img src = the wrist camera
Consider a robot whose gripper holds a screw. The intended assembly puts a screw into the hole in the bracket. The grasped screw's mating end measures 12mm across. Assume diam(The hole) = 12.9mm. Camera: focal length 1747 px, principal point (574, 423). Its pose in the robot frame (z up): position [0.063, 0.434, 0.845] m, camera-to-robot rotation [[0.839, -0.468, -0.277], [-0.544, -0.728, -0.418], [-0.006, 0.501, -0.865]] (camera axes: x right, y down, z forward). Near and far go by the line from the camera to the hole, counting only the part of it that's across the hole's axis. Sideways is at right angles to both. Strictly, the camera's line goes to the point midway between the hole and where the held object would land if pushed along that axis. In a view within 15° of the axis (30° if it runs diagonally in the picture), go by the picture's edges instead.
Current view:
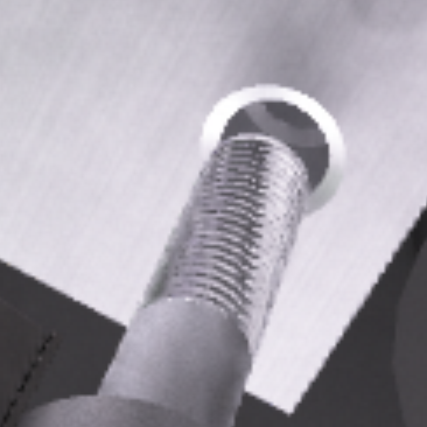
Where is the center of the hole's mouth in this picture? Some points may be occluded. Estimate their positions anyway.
(273, 154)

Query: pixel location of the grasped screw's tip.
(257, 181)

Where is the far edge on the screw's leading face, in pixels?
(239, 224)

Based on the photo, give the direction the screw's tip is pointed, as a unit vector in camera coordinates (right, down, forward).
[0.01, -0.54, 0.84]

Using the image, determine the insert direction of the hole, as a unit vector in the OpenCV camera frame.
[0.01, -0.50, 0.87]

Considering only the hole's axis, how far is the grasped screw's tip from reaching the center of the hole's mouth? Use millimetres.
12.5 mm

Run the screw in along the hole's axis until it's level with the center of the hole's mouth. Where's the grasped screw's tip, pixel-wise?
(274, 140)

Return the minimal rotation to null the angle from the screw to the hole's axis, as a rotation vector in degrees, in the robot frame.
[-2, 2, 0]

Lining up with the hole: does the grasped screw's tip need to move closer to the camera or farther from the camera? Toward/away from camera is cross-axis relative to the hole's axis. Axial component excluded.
Farther

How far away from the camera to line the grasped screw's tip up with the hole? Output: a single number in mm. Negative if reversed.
1.7

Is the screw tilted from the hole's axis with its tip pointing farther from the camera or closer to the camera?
Closer

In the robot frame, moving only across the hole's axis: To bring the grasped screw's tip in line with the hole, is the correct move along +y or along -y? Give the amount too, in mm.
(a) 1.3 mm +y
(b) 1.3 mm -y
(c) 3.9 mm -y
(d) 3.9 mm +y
b
